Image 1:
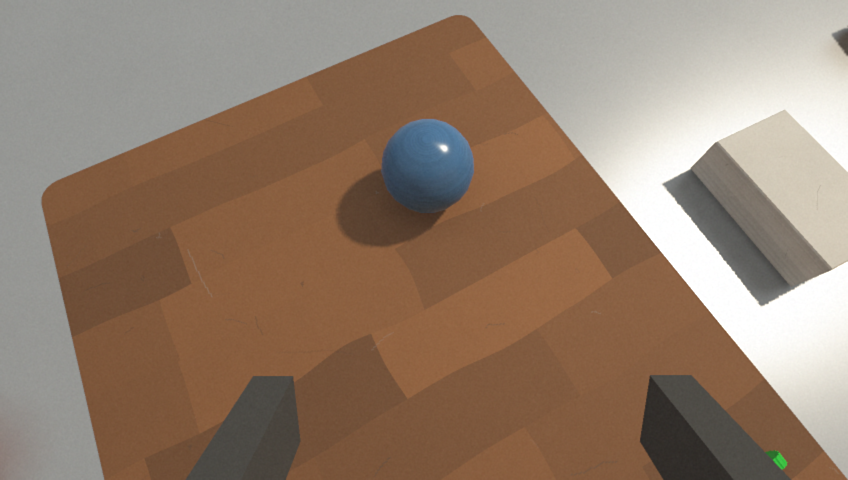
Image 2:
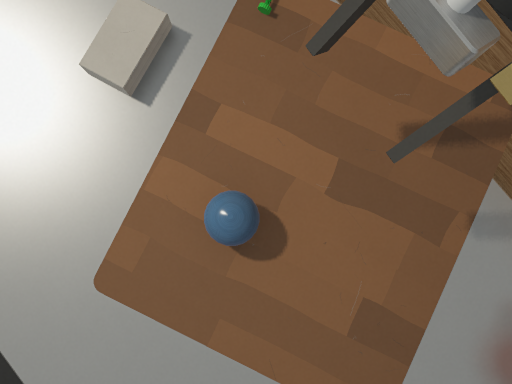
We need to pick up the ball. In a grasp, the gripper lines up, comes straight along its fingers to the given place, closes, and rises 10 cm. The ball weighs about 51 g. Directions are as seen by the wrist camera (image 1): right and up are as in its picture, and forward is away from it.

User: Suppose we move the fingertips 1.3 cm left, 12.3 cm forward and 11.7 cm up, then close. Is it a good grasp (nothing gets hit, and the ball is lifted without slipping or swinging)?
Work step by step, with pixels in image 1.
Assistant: Open fingertips: [336, 115] and [510, 112]
Their height above the table: 5.3 cm
Way in: clear.
The fingers overlap it by 1.1 cm from their tips.
They meet a corner or a slope.
That's too steep for friction to hold.
Answer: No
